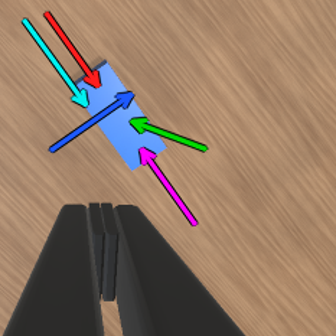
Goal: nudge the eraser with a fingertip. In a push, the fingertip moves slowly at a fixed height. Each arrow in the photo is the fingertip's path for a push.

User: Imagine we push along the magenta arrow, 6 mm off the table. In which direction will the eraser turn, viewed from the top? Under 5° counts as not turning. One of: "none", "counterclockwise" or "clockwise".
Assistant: none
